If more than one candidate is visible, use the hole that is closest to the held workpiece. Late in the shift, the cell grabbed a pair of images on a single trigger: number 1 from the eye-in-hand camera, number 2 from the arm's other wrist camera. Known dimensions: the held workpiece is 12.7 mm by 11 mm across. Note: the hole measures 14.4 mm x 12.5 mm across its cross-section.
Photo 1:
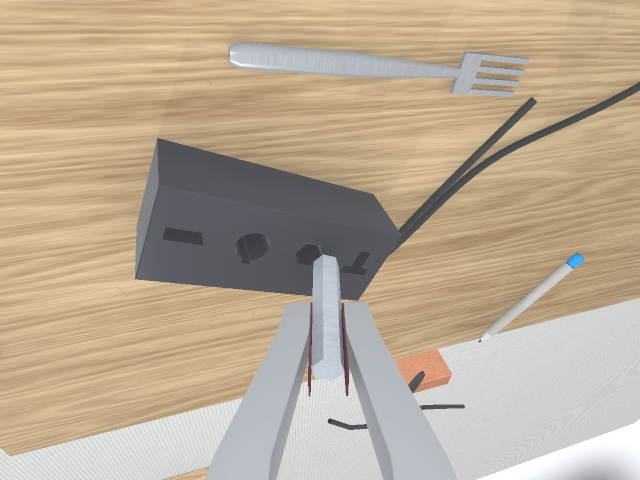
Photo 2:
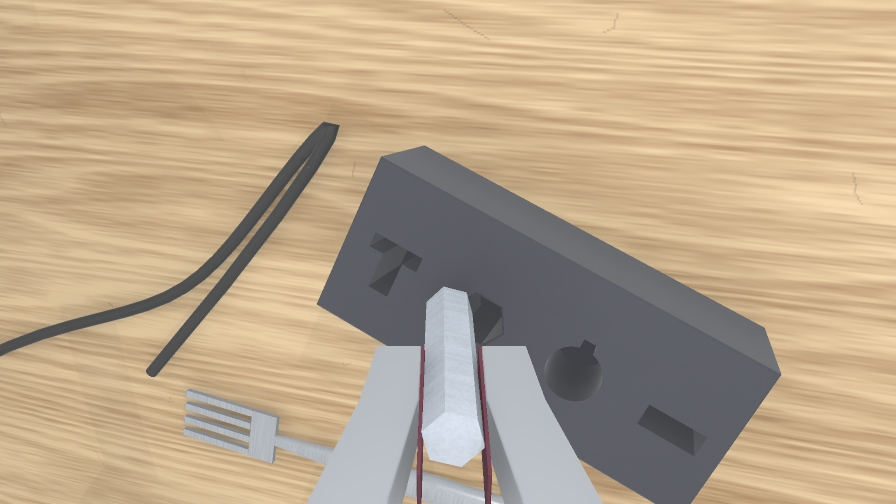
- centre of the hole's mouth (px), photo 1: [309, 255]
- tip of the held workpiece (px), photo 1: [326, 264]
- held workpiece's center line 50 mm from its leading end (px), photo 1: [327, 345]
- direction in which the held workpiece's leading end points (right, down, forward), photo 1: [-0.01, -0.59, 0.81]
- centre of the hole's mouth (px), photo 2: [478, 320]
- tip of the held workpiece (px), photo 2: [449, 307]
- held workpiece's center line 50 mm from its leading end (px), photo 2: [452, 408]
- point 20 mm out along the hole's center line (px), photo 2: [458, 344]
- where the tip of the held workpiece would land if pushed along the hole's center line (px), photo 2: [453, 303]
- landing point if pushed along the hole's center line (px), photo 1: [323, 258]

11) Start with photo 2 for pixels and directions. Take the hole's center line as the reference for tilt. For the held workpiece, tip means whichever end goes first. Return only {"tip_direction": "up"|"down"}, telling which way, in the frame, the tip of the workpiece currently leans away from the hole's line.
{"tip_direction": "up"}

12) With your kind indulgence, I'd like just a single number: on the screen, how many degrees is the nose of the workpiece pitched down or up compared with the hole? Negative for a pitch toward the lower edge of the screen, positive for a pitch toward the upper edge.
+7°

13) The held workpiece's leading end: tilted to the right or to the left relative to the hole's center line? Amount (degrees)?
left, 17 degrees

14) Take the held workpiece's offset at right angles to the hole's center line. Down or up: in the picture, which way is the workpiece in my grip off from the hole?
up

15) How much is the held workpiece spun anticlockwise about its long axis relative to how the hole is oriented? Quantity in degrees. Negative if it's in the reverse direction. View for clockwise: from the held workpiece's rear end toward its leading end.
9

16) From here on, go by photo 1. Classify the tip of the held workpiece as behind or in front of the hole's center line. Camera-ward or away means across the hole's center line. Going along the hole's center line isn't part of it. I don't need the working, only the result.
behind

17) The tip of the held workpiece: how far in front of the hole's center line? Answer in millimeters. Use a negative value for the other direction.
-5.9

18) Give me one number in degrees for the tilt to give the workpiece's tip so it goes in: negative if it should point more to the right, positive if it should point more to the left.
+14°

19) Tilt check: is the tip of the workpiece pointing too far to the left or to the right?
right
